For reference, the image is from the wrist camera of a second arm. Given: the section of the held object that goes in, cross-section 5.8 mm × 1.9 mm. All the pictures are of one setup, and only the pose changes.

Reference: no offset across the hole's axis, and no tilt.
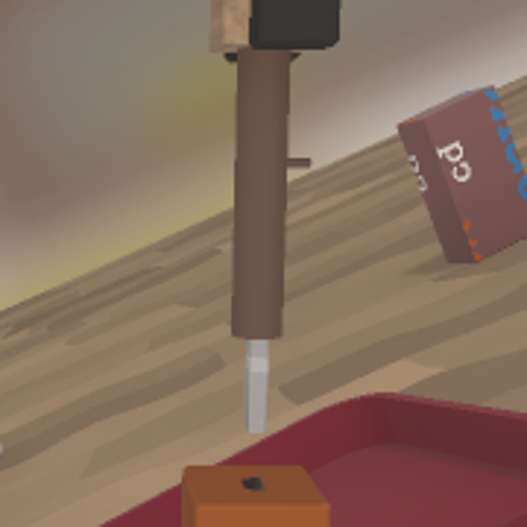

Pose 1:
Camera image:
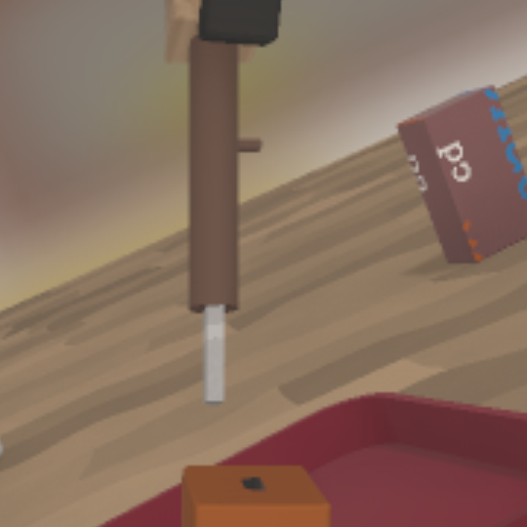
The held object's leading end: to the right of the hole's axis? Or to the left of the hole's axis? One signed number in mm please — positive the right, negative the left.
-5
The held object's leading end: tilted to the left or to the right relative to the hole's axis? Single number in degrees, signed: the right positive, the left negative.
1
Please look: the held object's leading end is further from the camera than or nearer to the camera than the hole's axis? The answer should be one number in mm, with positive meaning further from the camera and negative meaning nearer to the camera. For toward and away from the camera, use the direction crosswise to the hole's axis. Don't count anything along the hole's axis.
-1
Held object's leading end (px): (213, 403)
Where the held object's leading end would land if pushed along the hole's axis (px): (211, 484)

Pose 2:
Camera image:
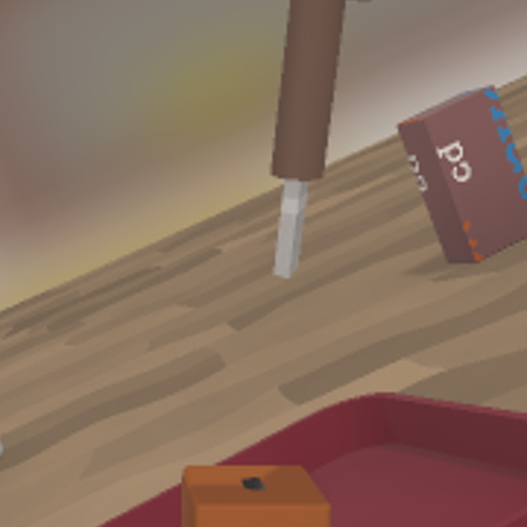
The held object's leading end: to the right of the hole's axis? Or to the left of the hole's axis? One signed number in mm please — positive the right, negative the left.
3
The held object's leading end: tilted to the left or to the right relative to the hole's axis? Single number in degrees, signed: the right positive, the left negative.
-5
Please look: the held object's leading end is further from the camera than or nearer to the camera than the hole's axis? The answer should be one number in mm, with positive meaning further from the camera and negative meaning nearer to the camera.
1
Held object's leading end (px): (285, 271)
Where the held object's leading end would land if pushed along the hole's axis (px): (278, 482)

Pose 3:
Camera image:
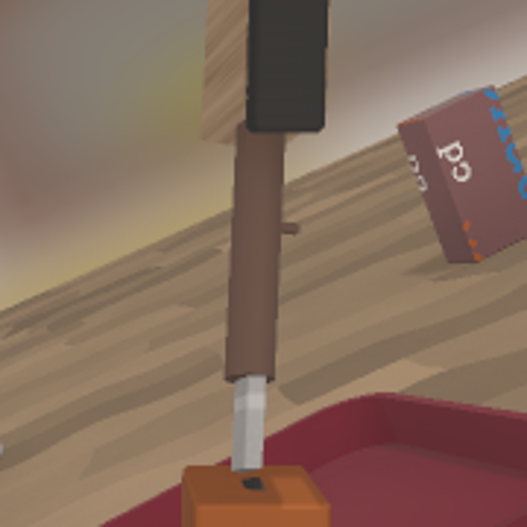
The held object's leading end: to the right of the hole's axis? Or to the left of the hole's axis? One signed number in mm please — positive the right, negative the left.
-1
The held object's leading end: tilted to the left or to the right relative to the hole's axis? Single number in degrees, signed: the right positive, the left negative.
-1
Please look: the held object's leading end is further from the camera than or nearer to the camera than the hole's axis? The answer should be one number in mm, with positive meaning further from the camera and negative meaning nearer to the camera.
2
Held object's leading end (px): (245, 470)
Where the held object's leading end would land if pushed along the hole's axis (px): (244, 479)

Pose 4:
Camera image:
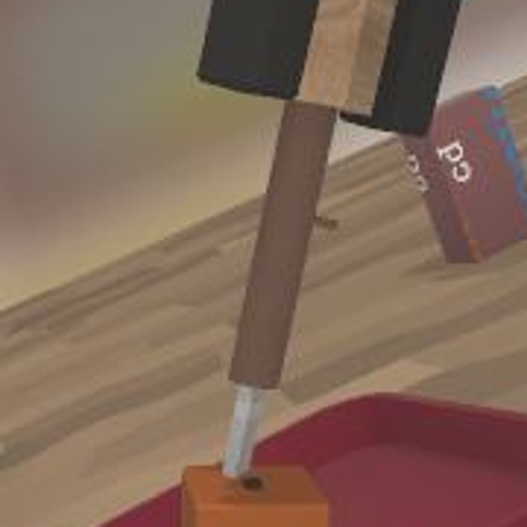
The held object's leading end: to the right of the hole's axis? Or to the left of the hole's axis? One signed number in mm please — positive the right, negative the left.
-2
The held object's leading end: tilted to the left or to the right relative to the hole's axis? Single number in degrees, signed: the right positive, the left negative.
-10
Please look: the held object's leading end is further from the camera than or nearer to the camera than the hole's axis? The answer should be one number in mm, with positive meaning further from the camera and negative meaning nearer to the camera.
0
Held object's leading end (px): (234, 472)
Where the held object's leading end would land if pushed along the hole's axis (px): (233, 484)
